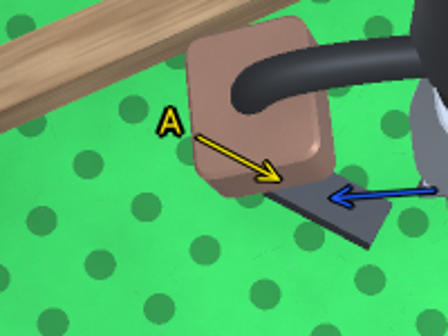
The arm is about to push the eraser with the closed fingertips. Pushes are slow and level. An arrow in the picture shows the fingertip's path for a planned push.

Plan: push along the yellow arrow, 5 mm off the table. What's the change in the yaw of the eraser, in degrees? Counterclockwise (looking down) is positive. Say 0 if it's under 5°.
0
